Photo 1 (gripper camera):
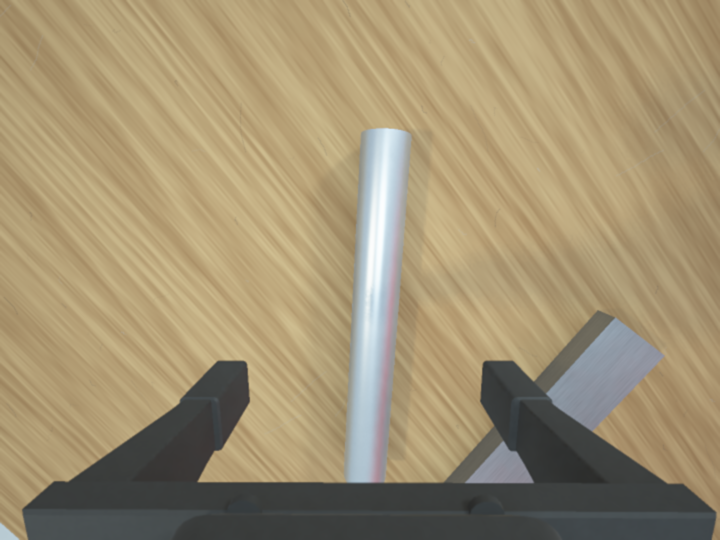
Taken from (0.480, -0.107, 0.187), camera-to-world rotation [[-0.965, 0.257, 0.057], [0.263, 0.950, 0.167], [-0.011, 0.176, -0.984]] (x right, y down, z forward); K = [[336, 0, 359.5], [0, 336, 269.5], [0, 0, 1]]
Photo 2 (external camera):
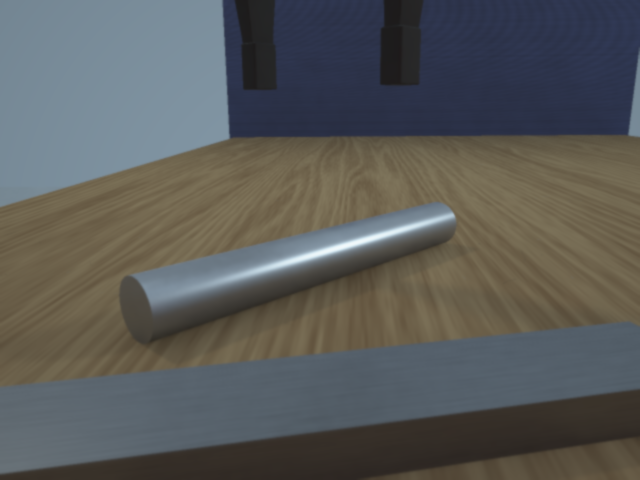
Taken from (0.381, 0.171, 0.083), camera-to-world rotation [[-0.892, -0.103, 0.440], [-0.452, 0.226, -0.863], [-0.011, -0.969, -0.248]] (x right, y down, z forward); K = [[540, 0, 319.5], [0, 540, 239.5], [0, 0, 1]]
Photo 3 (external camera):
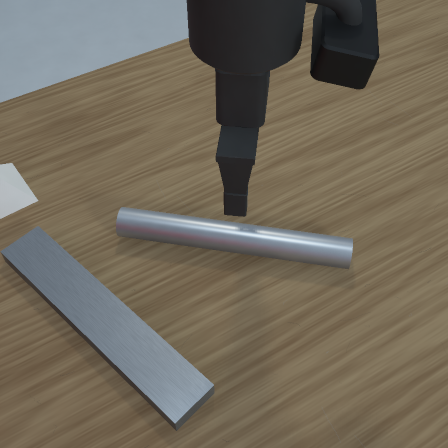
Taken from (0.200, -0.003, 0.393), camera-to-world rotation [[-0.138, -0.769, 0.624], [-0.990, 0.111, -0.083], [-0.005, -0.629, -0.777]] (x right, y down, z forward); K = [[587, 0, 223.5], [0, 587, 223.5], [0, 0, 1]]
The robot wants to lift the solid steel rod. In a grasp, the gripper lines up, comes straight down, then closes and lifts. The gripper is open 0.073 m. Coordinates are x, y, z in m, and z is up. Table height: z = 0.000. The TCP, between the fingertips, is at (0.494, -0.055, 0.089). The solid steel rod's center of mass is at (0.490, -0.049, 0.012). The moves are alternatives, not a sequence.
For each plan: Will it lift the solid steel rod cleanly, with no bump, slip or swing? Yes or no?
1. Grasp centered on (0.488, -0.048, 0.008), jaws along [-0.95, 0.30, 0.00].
Yes
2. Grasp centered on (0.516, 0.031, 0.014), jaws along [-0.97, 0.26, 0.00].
No
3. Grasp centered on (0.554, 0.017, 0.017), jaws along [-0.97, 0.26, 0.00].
No
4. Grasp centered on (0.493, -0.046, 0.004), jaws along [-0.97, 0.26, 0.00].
Yes
